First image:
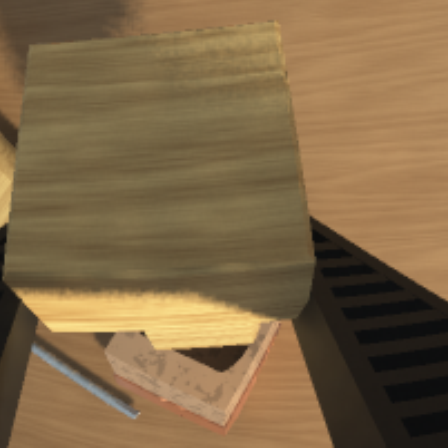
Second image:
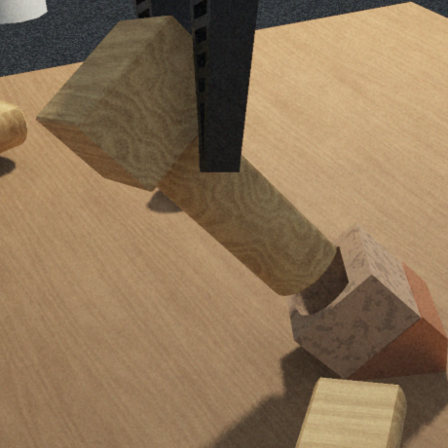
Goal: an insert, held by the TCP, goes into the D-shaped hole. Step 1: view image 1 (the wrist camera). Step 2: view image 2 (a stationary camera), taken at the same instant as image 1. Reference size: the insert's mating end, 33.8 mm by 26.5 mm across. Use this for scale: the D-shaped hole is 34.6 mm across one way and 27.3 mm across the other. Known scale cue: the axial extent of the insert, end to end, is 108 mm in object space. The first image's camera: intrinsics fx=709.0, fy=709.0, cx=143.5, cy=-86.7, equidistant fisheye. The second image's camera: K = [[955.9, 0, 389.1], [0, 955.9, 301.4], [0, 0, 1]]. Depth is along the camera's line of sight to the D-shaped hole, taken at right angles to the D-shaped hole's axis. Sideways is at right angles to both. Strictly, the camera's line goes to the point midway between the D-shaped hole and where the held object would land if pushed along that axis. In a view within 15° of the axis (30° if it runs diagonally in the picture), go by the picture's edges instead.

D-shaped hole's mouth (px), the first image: x=195, y=326
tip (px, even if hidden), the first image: x=202, y=317
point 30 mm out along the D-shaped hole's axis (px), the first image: x=193, y=294
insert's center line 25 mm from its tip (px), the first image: x=195, y=293
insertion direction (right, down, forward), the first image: [0.09, 0.77, 0.63]
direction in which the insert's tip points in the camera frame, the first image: [0.15, 0.74, 0.65]
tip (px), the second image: x=306, y=263
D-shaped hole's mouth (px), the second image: x=325, y=279
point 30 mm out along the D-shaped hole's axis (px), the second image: x=272, y=234
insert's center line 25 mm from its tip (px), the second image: x=264, y=223
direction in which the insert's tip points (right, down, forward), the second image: [0.59, 0.58, 0.56]
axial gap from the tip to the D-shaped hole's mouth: 10 mm
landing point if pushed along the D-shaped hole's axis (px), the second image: x=323, y=277
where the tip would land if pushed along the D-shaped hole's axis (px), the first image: x=203, y=327

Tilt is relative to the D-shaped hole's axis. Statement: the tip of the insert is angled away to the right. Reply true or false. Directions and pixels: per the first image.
true

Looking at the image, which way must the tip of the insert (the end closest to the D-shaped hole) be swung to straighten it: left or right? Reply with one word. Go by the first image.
left

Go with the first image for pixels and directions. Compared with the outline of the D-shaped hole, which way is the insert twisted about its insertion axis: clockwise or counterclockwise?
It's twisted counterclockwise.

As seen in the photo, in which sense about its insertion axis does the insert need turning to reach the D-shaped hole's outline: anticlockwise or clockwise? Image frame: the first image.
clockwise

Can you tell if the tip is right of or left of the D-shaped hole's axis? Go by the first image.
right

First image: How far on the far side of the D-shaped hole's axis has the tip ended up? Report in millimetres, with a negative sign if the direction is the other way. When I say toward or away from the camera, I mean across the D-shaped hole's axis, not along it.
0

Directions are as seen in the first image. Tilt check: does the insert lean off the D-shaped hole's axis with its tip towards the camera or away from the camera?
away
